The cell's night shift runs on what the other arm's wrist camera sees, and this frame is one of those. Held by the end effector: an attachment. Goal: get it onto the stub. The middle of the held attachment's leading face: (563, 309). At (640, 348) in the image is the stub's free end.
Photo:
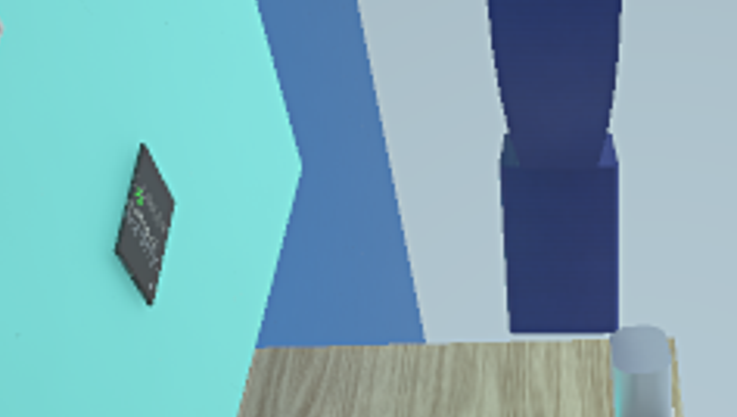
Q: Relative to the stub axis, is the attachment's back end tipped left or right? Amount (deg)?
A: 3 degrees right
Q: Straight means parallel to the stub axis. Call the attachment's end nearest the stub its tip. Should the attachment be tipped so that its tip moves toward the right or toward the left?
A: Its tip should move toward the right.
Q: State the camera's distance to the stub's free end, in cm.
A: 11.1 cm
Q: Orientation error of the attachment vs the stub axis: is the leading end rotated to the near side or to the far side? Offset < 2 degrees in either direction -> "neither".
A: Near side
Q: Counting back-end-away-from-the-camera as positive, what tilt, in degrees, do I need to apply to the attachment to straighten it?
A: -8 degrees
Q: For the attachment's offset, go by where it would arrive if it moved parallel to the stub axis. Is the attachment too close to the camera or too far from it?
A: Too far
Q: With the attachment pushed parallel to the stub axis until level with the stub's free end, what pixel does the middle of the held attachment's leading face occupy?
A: (565, 333)
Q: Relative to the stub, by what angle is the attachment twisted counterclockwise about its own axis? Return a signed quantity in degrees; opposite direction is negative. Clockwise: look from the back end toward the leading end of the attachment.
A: -2
